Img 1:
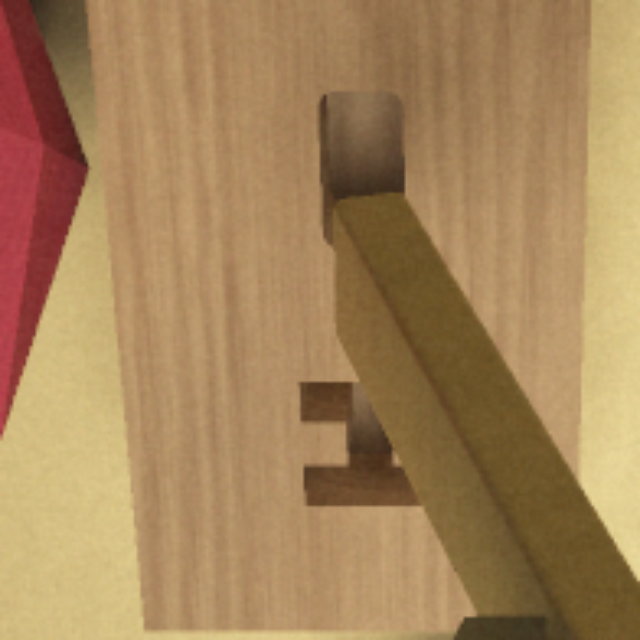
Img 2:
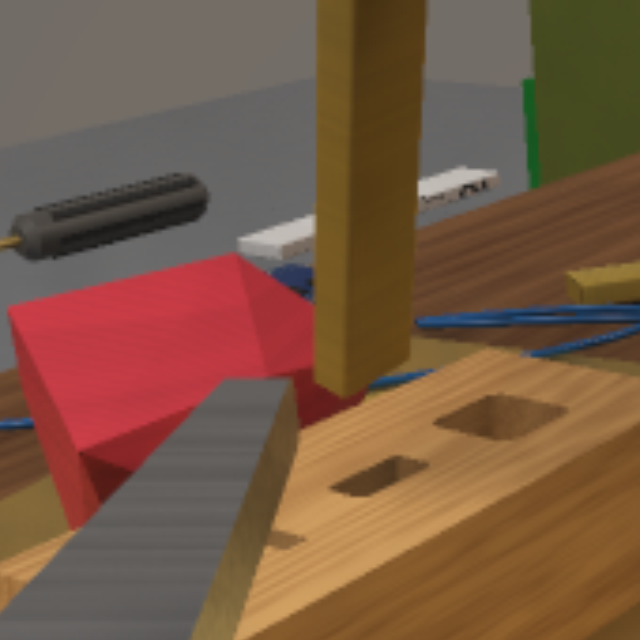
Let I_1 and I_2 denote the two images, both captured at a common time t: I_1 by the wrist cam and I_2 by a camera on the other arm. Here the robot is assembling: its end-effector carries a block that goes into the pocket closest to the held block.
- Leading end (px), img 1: (370, 266)
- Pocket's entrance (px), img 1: (362, 171)
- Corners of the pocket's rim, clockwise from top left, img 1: (317, 91), (402, 91), (405, 249), (323, 249)
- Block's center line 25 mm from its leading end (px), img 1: (442, 397)
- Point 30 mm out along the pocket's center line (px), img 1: (347, 273)
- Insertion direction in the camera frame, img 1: [0.00, -0.52, 0.86]
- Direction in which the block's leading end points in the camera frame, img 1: [-0.30, -0.61, 0.73]
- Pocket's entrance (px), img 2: (380, 476)
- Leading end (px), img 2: (362, 369)
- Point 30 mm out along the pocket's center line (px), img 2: (362, 302)
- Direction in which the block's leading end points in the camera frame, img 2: [-0.13, 0.78, 0.61]
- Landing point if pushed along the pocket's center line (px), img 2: (374, 484)
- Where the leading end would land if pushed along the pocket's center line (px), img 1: (378, 200)
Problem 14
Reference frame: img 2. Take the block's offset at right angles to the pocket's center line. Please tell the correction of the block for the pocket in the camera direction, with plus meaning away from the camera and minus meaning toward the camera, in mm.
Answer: +3 mm
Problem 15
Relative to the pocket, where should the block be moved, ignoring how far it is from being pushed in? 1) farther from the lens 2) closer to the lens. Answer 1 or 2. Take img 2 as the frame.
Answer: 1
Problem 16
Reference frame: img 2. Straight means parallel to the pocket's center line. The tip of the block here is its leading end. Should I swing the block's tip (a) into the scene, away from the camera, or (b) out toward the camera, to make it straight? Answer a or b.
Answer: b
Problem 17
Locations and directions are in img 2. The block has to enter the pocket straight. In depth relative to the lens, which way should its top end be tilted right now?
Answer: Away from the lens
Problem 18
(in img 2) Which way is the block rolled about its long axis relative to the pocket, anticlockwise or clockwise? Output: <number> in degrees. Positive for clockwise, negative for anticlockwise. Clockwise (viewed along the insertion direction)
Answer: 0
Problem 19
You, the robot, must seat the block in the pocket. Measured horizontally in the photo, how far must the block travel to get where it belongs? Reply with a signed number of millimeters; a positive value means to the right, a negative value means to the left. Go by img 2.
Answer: +1 mm
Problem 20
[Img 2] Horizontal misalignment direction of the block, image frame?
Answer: left
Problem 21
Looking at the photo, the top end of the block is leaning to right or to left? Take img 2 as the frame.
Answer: right
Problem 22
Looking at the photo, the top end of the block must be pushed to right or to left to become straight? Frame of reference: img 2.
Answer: left
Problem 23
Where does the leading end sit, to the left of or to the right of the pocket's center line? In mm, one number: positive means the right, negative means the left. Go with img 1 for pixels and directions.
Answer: 2
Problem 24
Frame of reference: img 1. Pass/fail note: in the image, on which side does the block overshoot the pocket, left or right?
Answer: Right
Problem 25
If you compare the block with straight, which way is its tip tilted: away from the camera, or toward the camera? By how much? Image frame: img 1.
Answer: Toward the camera, 6 degrees
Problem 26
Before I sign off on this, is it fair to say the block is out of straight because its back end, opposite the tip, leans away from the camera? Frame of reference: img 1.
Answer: Yes
